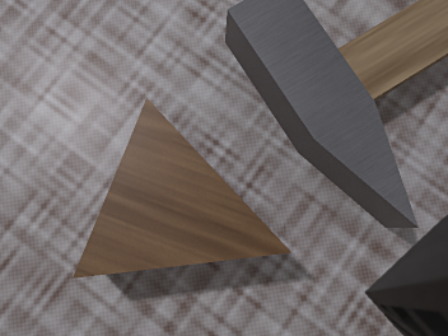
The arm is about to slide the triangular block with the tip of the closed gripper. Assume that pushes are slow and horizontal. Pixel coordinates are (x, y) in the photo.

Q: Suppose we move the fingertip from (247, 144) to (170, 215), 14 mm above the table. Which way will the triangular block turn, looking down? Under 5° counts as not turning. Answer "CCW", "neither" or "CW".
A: neither
